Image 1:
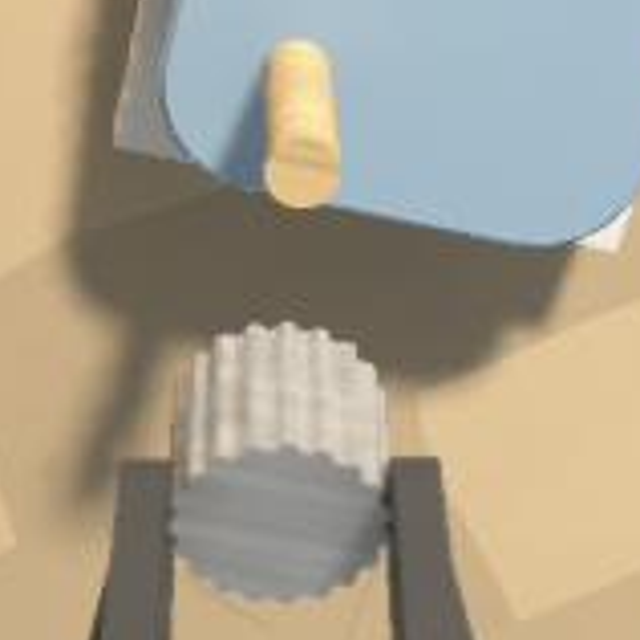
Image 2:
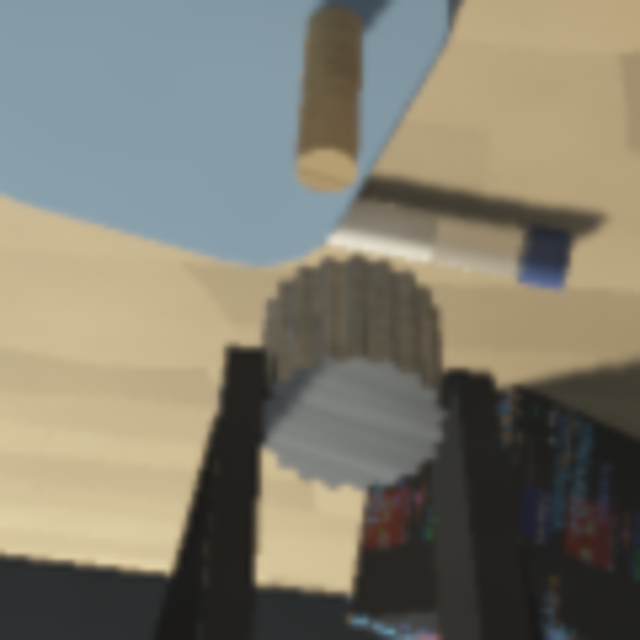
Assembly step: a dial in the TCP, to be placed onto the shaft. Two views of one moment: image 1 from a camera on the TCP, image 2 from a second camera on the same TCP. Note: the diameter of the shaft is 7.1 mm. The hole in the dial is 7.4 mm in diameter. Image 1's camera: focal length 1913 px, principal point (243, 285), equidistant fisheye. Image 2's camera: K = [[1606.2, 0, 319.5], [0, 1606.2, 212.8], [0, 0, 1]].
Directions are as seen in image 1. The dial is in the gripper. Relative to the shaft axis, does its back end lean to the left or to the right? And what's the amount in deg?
left, 1°
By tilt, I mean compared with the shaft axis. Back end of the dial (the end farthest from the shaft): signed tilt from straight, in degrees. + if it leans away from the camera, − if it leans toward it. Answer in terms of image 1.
9°
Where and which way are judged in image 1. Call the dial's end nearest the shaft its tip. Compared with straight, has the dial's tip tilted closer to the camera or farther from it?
Closer to the camera.
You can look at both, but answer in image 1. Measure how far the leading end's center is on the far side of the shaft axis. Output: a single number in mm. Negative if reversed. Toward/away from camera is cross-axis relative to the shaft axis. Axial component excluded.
7.6
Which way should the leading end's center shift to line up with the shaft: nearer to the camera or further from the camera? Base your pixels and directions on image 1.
nearer
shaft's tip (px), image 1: (302, 173)
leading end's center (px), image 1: (278, 404)
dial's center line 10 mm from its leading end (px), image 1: (279, 490)
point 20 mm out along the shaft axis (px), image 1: (309, 276)
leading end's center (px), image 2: (351, 322)
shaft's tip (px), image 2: (326, 171)
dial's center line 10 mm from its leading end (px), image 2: (351, 394)
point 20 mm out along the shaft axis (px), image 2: (317, 308)
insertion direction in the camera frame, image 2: [0.05, -0.74, 0.68]
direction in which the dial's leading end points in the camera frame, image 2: [0.01, -0.62, 0.79]
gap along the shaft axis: 27.5 mm
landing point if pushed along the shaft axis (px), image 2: (360, 125)
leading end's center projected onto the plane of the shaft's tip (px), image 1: (273, 248)
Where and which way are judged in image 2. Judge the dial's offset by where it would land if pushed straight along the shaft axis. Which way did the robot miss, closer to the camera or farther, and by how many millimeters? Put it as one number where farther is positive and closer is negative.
-7.4 mm
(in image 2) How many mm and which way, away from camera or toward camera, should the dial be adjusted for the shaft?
7.4 mm away from the camera.
